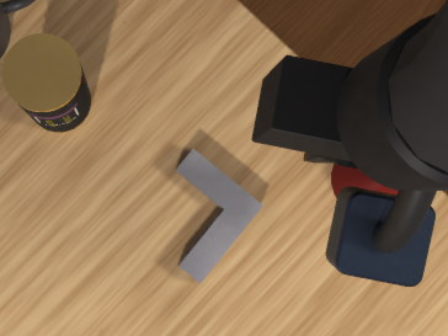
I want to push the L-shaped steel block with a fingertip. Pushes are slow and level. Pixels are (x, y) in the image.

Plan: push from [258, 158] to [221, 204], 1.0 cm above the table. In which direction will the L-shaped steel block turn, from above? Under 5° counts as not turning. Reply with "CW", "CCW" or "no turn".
no turn
